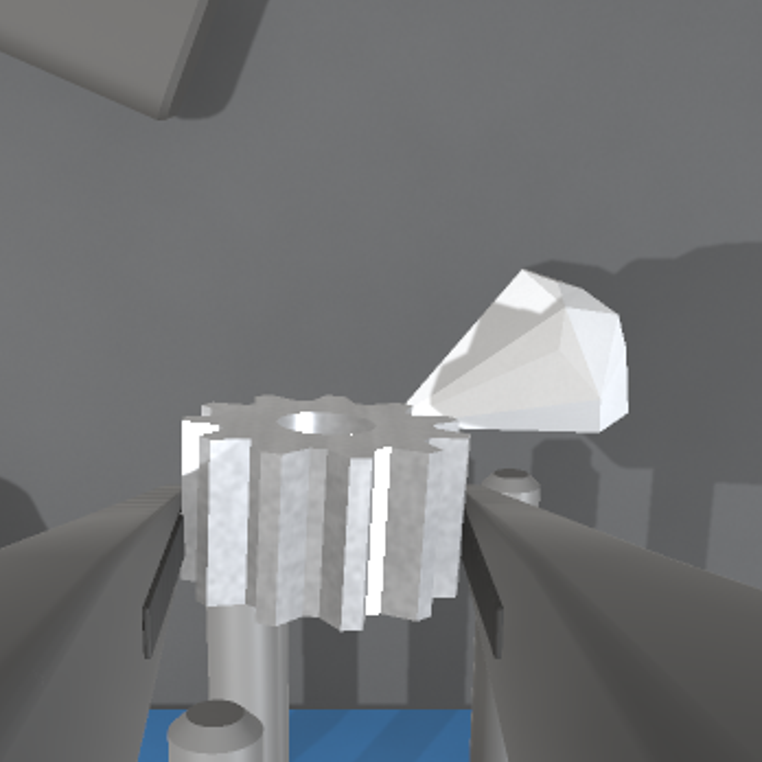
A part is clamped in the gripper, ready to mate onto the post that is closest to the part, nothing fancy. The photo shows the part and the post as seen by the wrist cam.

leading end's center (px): (319, 578)
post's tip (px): (215, 713)
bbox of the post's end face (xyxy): [185, 699, 244, 727]
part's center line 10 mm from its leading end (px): (323, 492)
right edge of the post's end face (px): (244, 712)
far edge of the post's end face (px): (216, 699)
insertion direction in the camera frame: [0.00, 0.95, 0.32]
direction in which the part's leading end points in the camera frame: [-0.05, 0.96, 0.29]
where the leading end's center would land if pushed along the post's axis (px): (319, 672)
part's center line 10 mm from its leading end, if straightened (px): (319, 493)
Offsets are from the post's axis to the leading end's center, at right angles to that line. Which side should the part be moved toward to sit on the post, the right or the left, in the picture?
left
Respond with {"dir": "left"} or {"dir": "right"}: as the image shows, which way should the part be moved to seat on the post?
{"dir": "left"}
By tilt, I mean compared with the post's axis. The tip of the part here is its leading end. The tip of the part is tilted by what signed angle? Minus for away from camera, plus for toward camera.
+2°
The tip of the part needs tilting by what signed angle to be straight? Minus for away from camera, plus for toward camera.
-2°
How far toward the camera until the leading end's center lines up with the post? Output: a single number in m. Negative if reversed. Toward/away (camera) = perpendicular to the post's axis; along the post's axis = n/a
0.009
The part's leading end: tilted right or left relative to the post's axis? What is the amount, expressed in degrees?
left, 3°
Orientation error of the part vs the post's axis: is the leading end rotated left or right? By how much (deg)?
left, 3°
